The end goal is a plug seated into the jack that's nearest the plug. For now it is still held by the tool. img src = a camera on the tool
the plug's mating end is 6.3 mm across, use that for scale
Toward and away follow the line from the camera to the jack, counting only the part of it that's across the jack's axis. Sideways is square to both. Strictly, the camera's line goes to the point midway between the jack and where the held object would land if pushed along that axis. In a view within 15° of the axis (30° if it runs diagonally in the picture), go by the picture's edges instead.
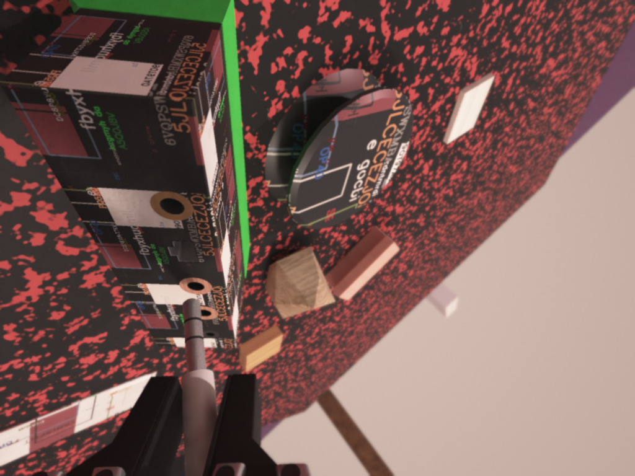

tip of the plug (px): (191, 301)
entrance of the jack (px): (195, 286)
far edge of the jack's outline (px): (194, 290)
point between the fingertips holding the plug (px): (208, 394)
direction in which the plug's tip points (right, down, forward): [-0.29, -0.74, 0.61]
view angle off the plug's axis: 56.5°
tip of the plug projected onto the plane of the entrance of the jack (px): (194, 285)
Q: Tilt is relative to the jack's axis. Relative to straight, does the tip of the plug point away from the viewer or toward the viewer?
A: away
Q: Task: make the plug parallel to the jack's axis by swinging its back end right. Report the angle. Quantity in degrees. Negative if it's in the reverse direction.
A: -13.8
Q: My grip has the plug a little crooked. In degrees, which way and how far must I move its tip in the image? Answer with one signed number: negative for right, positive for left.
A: -13.8°
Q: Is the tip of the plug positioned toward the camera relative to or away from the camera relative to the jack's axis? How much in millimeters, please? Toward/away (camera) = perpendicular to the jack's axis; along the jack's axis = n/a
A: toward, 0.5 mm
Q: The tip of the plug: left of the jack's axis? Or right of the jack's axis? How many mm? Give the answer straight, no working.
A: left, 0.5 mm
